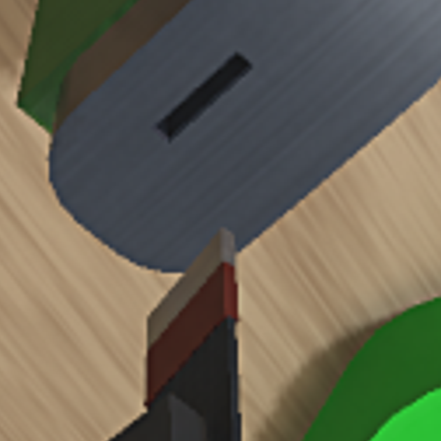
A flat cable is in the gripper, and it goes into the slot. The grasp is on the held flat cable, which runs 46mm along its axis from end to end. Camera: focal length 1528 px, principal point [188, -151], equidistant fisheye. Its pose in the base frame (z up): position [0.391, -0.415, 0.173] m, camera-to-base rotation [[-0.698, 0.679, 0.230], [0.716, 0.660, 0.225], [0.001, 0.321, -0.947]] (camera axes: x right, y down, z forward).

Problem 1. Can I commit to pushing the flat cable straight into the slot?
Not yet. Roll the flat cable 10 deg clockwise, as seen from its back end. Move the flat cable 1 mm right and 1 mm toward the camera. Then guide it straight in.
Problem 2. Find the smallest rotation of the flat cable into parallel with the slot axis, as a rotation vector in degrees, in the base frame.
[0, 0, 0]
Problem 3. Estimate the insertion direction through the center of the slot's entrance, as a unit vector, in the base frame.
[0.00, 0.00, -1.00]
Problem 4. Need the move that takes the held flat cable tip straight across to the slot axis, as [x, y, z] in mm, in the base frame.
[-1.5, 0.0, 0.0]
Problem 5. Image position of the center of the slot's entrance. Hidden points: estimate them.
[202, 97]
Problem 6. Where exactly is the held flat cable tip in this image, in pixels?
[190, 276]
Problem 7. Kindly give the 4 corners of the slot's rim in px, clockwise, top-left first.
[155, 128], [236, 55], [249, 66], [168, 139]
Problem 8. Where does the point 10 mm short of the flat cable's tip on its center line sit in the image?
[190, 365]
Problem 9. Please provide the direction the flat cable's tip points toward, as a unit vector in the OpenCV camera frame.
[0.00, -0.32, 0.95]
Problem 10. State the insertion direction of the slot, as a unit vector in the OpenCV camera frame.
[0.00, -0.32, 0.95]
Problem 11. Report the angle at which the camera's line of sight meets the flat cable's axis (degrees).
35 deg
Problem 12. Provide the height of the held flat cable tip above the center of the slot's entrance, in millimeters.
24 mm
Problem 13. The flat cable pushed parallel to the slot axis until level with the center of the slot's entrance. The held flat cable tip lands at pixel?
[189, 109]
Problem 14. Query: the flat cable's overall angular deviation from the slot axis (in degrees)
0 deg
